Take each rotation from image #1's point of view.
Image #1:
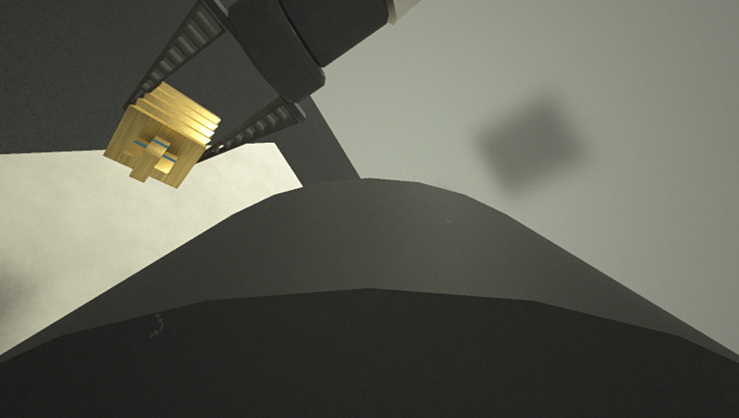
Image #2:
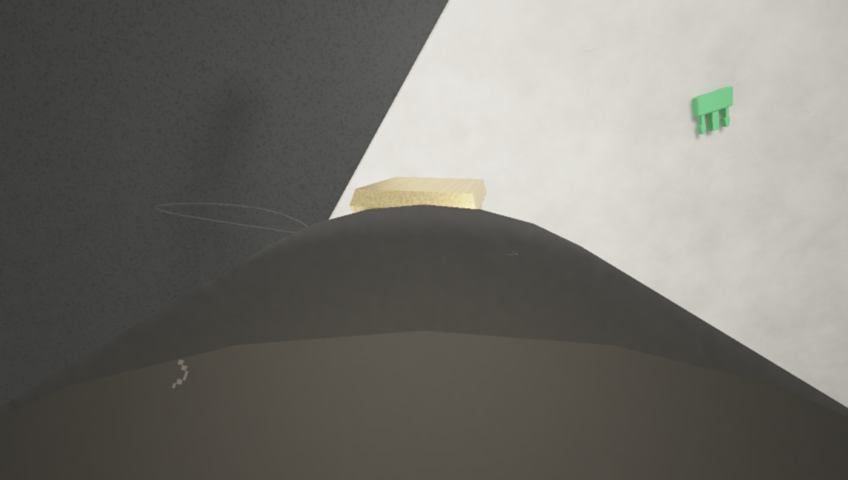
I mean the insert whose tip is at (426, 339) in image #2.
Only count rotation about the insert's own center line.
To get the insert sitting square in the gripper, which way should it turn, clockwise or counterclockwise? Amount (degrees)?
Clockwise, 15°

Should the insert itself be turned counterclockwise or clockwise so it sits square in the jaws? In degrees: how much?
Clockwise, 15°

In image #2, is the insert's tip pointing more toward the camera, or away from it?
Away
